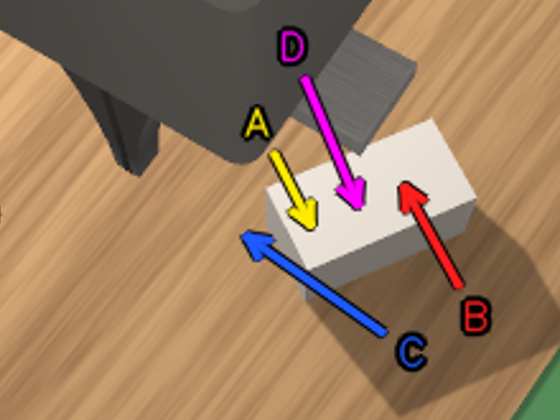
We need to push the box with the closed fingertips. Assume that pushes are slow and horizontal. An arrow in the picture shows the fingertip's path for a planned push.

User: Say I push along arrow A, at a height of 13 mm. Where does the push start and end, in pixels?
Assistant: From (274, 154) to (310, 225)

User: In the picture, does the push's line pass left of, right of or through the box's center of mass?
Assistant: Left of it

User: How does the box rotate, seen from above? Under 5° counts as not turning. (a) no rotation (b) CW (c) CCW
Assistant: c
